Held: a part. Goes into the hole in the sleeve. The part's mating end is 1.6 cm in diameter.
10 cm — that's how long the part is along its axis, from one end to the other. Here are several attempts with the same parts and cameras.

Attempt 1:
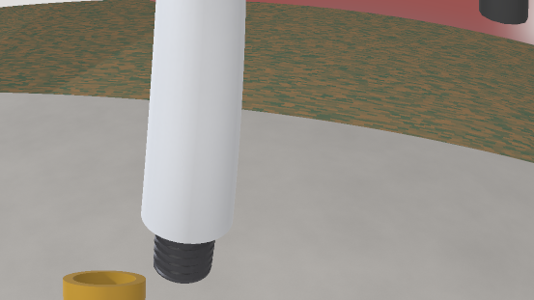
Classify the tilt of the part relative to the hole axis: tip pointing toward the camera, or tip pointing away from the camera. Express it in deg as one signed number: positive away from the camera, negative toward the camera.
+31

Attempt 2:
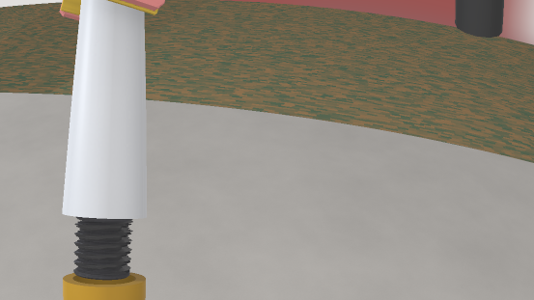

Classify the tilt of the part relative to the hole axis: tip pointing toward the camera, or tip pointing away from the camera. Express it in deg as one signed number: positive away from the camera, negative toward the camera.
0

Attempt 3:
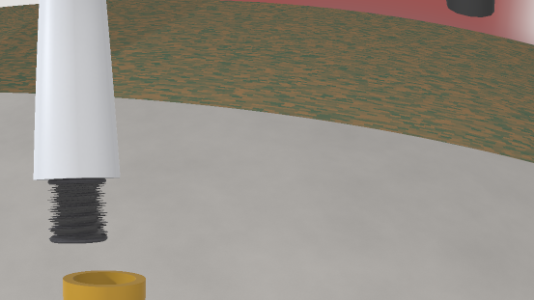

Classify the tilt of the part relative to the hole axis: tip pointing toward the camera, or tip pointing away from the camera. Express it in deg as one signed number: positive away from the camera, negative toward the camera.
-1

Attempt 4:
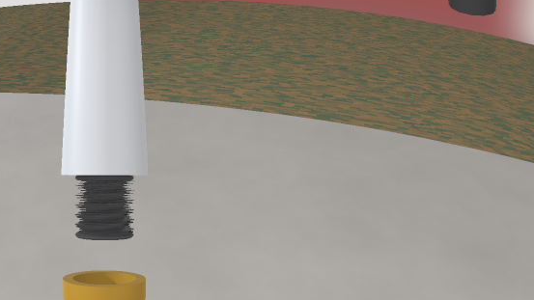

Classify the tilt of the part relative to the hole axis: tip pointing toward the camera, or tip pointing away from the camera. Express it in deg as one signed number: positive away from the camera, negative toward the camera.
0

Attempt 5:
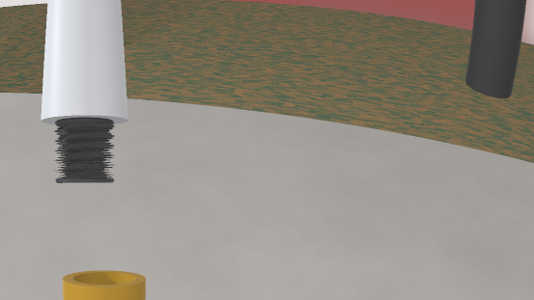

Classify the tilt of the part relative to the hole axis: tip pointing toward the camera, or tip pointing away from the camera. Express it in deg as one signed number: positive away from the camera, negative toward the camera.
-1

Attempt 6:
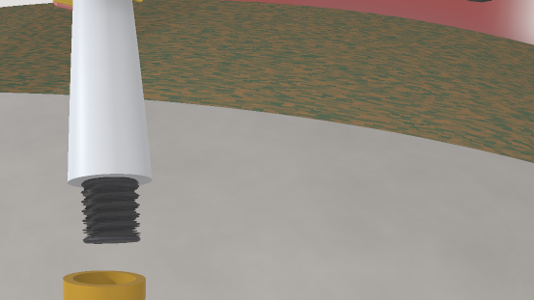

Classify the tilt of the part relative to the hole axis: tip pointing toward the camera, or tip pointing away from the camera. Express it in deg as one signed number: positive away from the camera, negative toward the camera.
-11

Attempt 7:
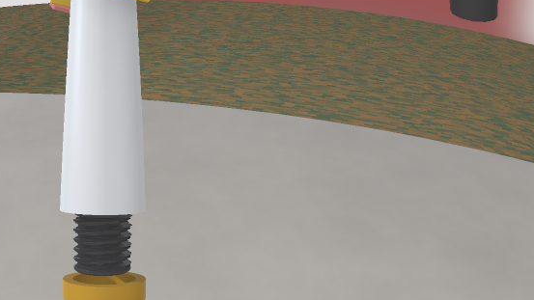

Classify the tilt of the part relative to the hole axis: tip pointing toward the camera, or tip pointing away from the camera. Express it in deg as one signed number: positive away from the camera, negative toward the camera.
+3

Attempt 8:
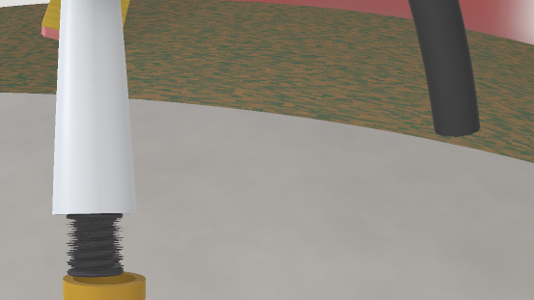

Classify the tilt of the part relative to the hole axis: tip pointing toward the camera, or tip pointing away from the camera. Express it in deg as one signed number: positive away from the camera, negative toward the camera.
-5
